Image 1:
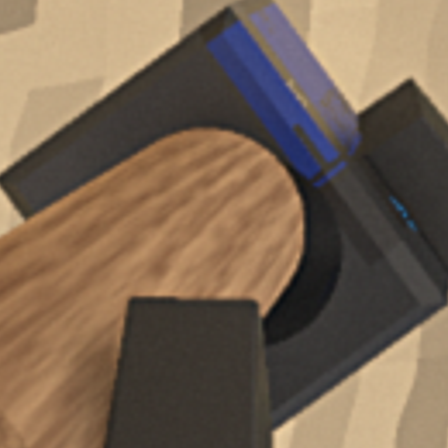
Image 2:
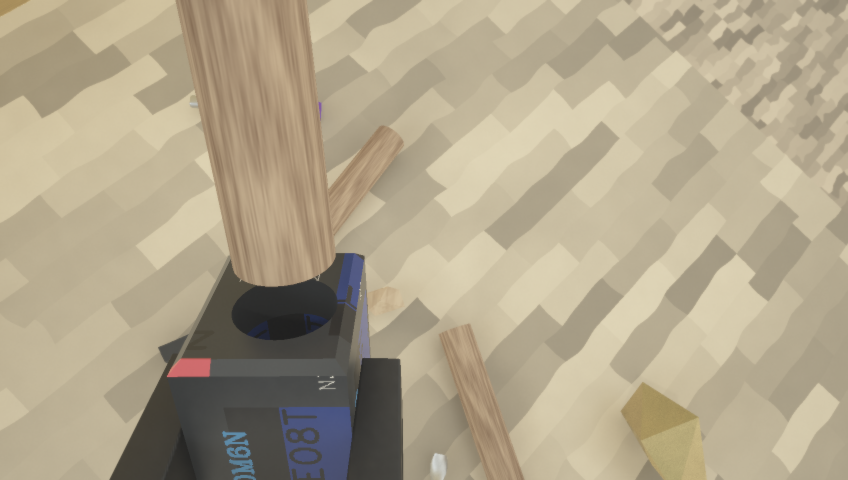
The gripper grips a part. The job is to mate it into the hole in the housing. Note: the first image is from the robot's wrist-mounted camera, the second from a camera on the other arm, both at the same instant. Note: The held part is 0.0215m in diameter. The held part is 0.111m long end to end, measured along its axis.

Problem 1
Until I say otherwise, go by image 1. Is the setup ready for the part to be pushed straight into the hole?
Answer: Not yet. Move the part 3 mm right and 4 mm toward the bottom of the picture. Then push it straight in.
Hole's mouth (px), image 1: (245, 251)
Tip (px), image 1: (206, 227)
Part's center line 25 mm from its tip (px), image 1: (162, 267)
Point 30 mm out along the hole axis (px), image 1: (208, 303)
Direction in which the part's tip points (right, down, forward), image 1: [0.06, 0.00, 1.00]
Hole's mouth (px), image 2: (285, 306)
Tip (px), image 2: (284, 258)
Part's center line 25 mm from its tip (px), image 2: (266, 146)
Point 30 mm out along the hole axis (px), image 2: (266, 177)
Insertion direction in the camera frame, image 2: [0.00, 0.86, 0.51]
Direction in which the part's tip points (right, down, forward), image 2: [0.03, 0.87, 0.49]
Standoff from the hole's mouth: 9 mm
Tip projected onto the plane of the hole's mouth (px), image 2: (289, 292)
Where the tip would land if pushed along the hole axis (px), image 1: (217, 214)
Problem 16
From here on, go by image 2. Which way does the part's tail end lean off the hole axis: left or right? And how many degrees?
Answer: Left, 1.1°
